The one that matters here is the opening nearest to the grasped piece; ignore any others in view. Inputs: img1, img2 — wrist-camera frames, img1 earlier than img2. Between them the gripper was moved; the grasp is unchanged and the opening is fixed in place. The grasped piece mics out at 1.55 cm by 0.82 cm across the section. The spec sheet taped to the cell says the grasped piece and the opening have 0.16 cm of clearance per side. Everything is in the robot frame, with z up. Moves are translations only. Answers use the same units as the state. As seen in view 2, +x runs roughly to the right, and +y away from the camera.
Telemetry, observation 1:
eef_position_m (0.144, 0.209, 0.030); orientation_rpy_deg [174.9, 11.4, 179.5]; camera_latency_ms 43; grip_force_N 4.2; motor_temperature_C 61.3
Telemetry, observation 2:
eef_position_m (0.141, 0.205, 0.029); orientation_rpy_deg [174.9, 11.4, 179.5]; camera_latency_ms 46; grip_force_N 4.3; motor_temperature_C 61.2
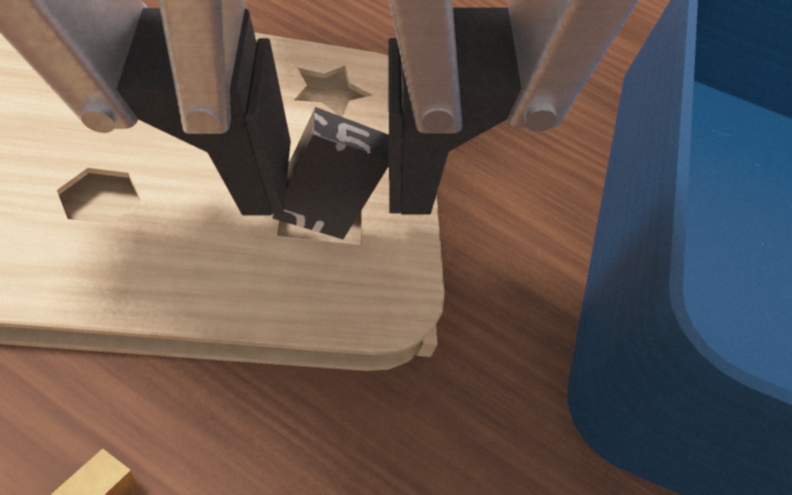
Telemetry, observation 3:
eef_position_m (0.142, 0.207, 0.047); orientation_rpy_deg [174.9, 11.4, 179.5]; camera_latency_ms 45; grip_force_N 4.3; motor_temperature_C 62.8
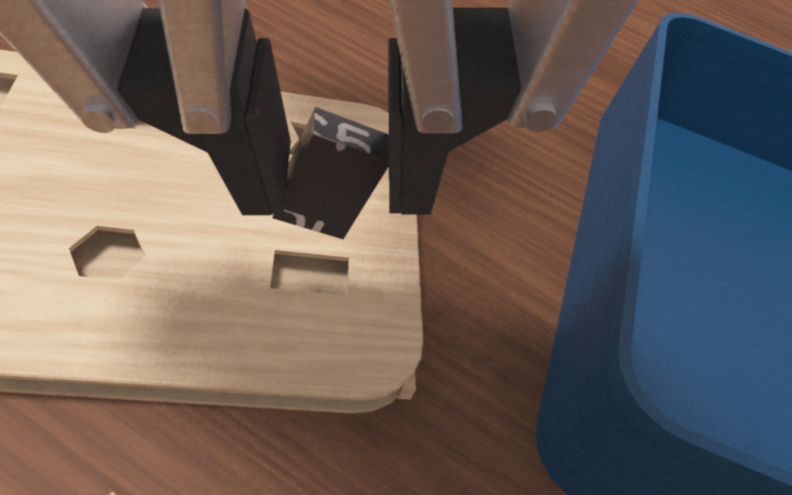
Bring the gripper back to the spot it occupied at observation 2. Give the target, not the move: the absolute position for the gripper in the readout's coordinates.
(0.141, 0.205, 0.029)
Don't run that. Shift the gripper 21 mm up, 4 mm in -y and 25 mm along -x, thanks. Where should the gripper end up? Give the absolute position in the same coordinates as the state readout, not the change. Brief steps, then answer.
Now at (0.142, 0.207, 0.047)
Move by (-0.025, -0.004, 0.021)
x: 0.142 - 0.025 = 0.117
y: 0.207 - 0.004 = 0.203
z: 0.047 + 0.021 = 0.068
Answer: (0.117, 0.203, 0.068)
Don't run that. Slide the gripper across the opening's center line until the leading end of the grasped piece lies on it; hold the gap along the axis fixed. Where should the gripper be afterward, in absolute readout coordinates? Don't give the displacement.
(0.145, 0.210, 0.047)
